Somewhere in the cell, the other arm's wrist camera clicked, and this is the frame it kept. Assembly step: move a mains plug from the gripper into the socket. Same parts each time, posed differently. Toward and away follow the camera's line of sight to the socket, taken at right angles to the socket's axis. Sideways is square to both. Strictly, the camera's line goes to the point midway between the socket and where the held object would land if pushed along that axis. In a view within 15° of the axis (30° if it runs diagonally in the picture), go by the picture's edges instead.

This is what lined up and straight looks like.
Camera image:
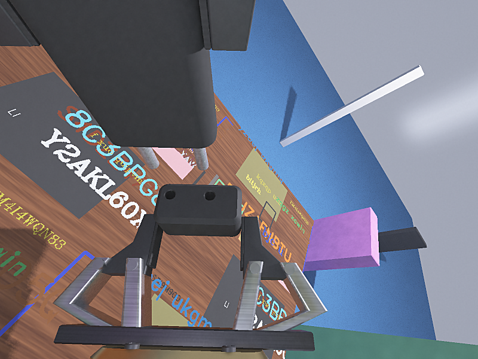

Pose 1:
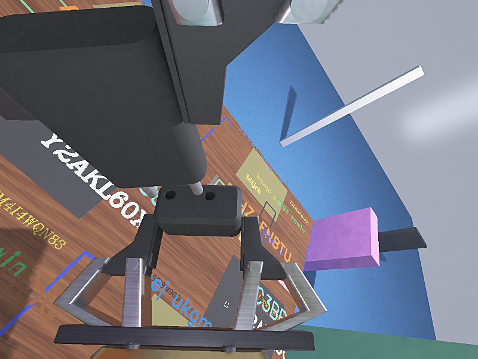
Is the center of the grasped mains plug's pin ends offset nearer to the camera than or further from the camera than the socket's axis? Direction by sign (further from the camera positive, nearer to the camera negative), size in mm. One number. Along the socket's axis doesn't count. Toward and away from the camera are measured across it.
-2.6
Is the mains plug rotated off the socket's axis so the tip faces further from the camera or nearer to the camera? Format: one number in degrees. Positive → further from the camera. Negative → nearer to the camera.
1
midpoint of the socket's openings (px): (189, 195)
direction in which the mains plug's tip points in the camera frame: [0.04, 0.47, 0.88]

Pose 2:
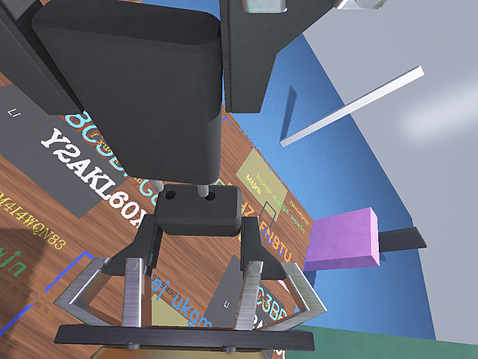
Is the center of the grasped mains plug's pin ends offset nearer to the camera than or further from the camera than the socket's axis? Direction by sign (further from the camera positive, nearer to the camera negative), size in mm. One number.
-3.0
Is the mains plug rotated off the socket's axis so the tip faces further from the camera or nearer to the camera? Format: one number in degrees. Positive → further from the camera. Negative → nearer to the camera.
2
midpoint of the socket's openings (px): (189, 195)
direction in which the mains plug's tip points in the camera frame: [-0.08, 0.51, 0.86]

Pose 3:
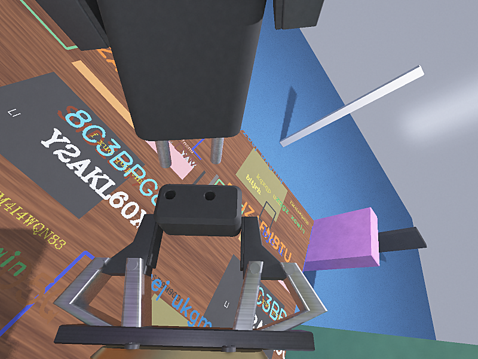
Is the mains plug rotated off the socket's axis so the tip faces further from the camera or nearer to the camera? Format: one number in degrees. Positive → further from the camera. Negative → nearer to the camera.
-1
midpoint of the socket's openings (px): (189, 195)
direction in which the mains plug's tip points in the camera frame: [-0.15, 0.58, 0.80]

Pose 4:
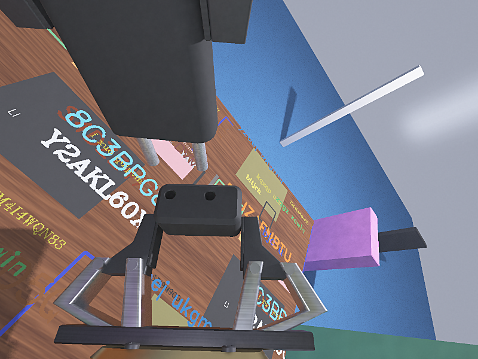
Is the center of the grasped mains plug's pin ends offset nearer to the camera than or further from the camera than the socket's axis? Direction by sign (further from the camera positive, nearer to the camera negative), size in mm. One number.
-0.2
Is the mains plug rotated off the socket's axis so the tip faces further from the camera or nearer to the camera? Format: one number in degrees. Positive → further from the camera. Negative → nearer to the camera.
-6
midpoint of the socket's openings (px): (189, 195)
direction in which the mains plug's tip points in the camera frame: [-0.01, 0.61, 0.79]

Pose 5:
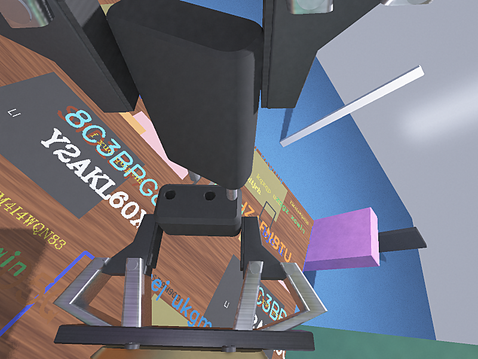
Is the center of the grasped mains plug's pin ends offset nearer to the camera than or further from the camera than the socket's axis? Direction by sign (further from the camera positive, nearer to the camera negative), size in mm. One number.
-5.0
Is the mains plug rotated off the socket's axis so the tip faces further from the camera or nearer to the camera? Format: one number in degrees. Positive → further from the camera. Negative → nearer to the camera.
0
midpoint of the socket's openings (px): (189, 195)
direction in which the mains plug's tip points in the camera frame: [-0.01, 0.52, 0.86]

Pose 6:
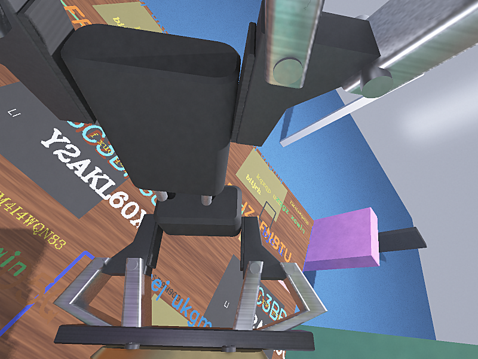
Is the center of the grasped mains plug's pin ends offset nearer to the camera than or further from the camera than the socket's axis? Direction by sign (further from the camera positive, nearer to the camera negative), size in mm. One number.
-5.3
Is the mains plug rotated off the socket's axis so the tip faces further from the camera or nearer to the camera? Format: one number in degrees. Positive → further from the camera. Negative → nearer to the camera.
3
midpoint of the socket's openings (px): (189, 195)
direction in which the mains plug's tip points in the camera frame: [-0.12, 0.51, 0.85]

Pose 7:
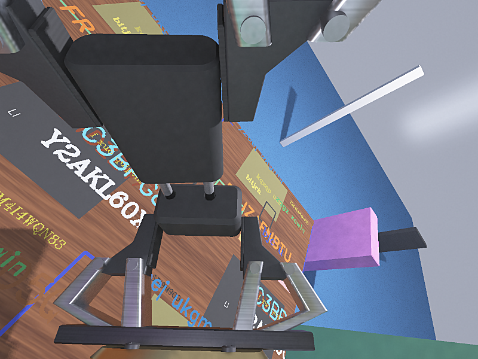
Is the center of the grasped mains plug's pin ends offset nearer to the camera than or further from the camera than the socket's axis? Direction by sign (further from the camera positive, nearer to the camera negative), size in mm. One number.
-0.1
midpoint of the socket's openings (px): (189, 195)
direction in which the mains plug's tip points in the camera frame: [-0.04, 0.52, 0.85]
